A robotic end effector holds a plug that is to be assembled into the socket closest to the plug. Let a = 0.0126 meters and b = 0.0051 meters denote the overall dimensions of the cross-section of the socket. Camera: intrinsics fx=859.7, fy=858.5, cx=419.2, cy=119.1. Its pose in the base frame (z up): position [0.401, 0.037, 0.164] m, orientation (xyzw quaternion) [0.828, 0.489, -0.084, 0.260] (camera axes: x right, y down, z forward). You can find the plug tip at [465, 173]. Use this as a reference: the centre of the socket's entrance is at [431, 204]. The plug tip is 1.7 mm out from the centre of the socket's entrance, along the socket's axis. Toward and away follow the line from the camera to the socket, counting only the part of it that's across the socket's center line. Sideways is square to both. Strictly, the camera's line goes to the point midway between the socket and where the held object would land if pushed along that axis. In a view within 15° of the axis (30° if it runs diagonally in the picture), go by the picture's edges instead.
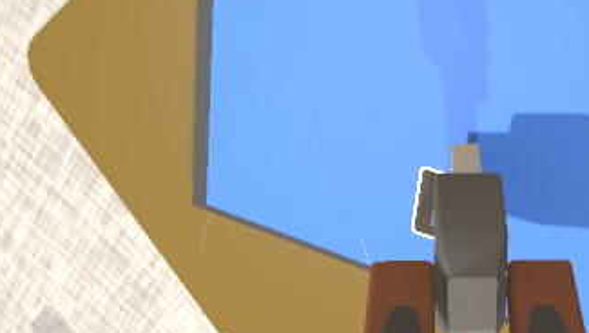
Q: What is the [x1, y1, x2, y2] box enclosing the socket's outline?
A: [413, 167, 450, 239]
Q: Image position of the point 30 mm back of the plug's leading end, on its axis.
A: [471, 300]
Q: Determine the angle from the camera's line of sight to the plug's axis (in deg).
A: 35 degrees
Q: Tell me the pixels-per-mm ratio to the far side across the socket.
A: 4.8
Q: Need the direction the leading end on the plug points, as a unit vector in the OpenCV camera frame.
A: [0.02, -0.51, 0.86]
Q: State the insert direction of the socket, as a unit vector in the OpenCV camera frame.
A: [0.39, -0.35, 0.85]
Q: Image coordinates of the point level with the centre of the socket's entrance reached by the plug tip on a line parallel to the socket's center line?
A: [468, 169]
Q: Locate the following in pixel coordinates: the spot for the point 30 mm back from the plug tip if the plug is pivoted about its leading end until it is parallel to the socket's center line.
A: [387, 263]
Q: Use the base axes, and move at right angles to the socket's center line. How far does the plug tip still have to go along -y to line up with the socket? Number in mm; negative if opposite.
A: 9.8
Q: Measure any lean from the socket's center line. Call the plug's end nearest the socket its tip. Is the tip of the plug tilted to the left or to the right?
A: The tip is tilted to the left.
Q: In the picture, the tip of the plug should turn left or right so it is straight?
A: right
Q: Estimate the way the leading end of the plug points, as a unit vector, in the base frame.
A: [-0.33, -0.23, -0.92]
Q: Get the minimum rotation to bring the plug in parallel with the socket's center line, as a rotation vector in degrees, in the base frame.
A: [13, -20, 0]
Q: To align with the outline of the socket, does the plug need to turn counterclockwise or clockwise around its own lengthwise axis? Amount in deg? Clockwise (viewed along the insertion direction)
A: Clockwise, 8 degrees
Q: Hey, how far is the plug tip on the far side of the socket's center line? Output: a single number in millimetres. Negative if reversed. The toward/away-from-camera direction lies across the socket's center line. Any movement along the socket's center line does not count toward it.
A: -10.2
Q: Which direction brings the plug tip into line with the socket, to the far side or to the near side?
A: Far side
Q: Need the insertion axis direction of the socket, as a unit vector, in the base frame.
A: [0.00, 0.00, -1.00]
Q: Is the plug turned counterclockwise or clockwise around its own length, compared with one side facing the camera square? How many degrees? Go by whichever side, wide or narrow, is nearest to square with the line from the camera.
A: Clockwise, 3 degrees
